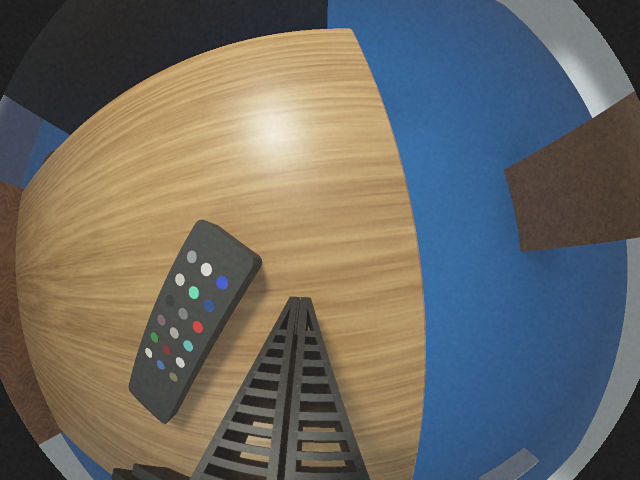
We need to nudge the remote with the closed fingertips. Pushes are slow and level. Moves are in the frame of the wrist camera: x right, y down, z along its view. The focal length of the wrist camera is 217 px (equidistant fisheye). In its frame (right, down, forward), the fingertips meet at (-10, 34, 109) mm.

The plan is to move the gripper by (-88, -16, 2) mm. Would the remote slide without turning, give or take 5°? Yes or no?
No
